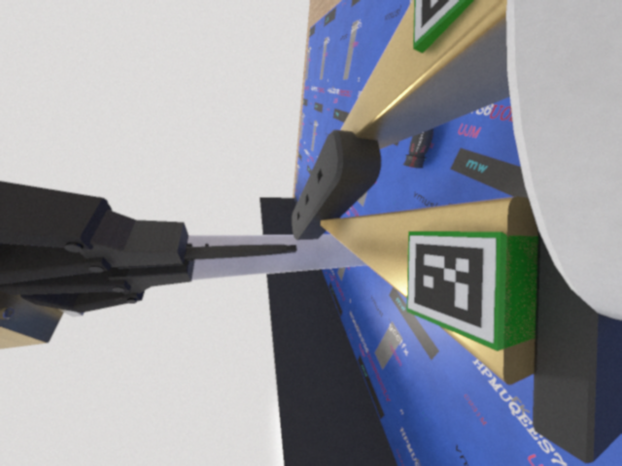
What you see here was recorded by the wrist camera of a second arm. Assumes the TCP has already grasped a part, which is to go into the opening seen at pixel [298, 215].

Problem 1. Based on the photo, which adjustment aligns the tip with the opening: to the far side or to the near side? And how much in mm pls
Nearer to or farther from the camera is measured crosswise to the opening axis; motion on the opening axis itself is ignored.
Unclear from this view: somewhere between 2 mm to the near side and 10 mm to the far side. A closer look or another angle would help.
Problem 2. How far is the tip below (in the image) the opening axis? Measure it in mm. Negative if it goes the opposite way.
20
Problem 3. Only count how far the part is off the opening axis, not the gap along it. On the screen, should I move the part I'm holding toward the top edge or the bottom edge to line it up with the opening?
top
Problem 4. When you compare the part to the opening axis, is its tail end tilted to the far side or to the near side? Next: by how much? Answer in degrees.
0.0°
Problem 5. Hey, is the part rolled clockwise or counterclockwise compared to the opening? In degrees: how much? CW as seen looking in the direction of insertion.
Can't tell exactly from this view: probably between 13.0° clockwise and 32.0° counterclockwise. I'd look again from closer, or from another side.
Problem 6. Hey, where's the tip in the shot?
[296, 248]
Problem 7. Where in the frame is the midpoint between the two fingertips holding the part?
[187, 253]
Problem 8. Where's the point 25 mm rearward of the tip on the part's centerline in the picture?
[252, 250]
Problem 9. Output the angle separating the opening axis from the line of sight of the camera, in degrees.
77.5
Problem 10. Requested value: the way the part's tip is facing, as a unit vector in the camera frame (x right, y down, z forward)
[0.96, -0.03, 0.27]
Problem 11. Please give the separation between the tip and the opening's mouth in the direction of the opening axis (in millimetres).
3
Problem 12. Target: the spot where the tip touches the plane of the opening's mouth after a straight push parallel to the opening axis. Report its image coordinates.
[300, 248]
